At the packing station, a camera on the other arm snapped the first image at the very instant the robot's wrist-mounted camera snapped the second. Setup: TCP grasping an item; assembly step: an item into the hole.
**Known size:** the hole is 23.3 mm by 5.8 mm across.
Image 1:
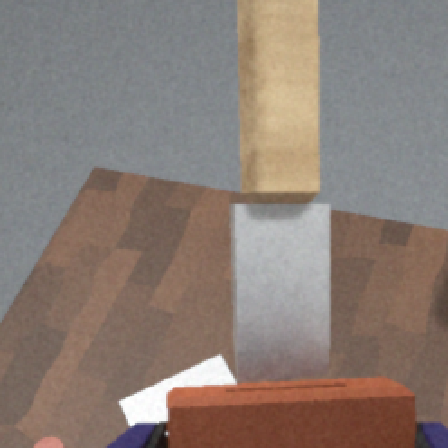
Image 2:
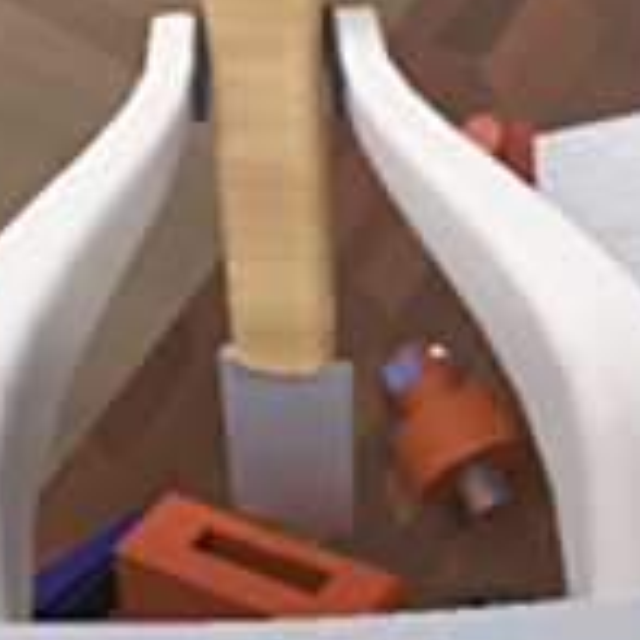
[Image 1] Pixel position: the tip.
(283, 377)
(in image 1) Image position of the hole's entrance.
(288, 386)
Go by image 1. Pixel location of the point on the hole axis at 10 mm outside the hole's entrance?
(287, 333)
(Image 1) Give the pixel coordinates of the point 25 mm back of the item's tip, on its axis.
(281, 251)
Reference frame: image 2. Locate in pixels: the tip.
(295, 522)
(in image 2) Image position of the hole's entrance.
(261, 558)
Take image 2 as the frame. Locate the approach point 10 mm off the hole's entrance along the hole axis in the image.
(258, 512)
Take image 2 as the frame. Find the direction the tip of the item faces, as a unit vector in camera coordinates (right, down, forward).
[0.08, 0.90, 0.43]
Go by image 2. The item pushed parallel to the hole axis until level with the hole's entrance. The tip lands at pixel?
(295, 523)
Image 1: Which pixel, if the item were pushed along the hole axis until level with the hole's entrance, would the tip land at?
(283, 378)
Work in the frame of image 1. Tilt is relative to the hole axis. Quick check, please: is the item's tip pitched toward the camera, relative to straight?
No
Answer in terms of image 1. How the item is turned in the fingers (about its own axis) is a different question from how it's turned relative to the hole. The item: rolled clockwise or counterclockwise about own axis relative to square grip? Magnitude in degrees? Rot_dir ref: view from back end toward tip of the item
18° clockwise
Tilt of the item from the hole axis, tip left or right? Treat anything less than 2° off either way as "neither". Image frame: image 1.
neither
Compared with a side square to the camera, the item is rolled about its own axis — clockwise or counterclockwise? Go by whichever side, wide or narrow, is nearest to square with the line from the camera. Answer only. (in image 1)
Counterclockwise
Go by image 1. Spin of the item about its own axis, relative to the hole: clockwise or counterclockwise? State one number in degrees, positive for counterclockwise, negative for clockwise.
+14
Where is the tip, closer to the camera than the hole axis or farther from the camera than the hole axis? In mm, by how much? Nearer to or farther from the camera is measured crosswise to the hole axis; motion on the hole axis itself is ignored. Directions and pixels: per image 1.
10 mm farther
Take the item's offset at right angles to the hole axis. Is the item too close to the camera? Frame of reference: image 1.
No.
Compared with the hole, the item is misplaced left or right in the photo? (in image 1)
Left
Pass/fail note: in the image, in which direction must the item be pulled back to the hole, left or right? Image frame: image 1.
Right
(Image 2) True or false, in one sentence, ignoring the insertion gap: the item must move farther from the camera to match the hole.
False, it must not move farther from the camera.
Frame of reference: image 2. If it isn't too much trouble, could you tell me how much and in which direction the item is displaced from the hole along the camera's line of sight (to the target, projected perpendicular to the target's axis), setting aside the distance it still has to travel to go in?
8 mm away from the camera
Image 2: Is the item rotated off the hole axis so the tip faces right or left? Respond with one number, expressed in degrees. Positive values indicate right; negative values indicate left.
+1
